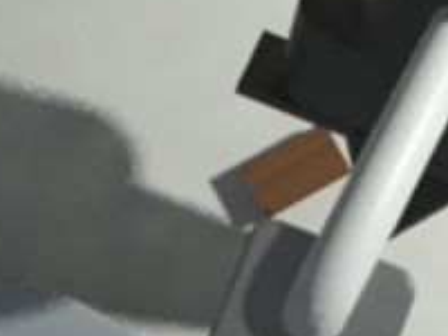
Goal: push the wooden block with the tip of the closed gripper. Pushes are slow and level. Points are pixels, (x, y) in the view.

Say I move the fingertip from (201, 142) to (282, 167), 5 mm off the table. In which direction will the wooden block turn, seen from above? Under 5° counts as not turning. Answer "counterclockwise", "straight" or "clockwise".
counterclockwise
